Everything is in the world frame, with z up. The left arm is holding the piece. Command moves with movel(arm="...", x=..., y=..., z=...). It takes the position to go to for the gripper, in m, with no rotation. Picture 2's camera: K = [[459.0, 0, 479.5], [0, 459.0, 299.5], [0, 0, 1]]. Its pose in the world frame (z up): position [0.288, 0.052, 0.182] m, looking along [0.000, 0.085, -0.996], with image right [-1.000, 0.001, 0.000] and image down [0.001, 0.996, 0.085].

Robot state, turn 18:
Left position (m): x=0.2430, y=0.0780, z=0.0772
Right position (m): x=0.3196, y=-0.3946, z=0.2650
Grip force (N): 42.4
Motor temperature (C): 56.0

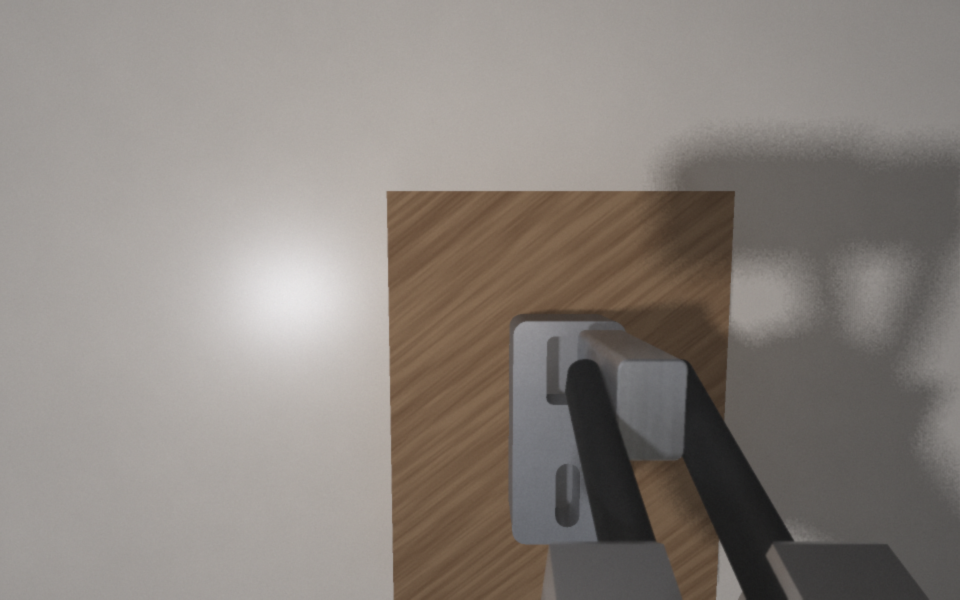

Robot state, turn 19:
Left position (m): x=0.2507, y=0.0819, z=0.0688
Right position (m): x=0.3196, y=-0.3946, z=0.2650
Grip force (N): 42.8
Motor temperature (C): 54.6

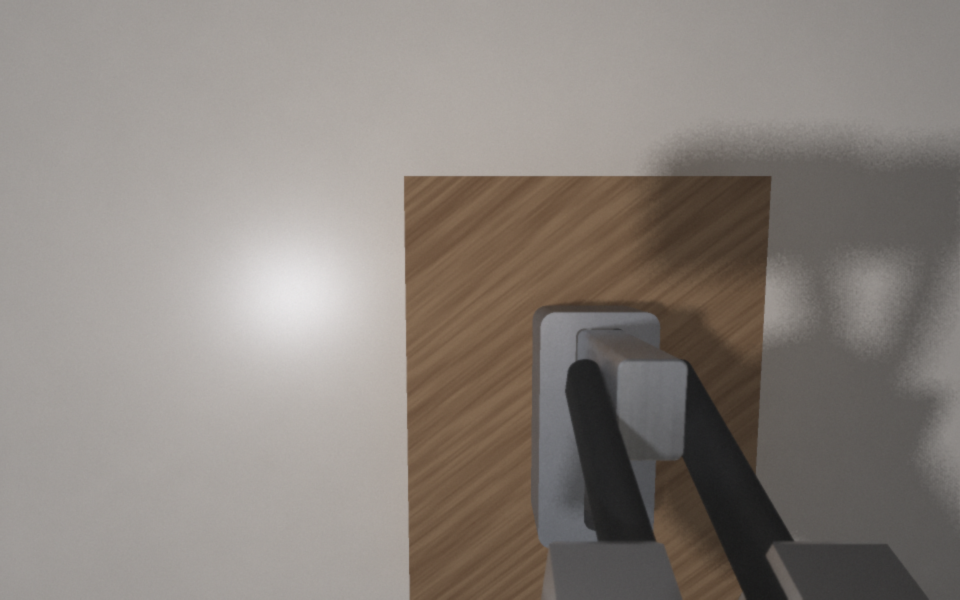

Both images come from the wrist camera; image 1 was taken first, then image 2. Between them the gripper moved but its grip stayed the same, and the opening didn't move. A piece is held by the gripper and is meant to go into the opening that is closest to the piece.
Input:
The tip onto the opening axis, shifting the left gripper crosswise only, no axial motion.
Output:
movel(arm="left", x=0.2507, y=0.0819, z=0.0688)
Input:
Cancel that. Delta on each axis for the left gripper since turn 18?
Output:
x=0.0077, y=0.0039, z=-0.0084
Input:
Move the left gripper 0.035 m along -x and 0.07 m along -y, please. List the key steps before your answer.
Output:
Now at x=0.2507, y=0.0819, z=0.0688
Move by x=-0.0350, y=-0.0700, z=0.0000
x: 0.2507 - 0.0350 = 0.2157
y: 0.0819 - 0.0700 = 0.0119
z: 0.0688 + 0.0000 = 0.0688
=> movel(arm="left", x=0.2157, y=0.0119, z=0.0688)
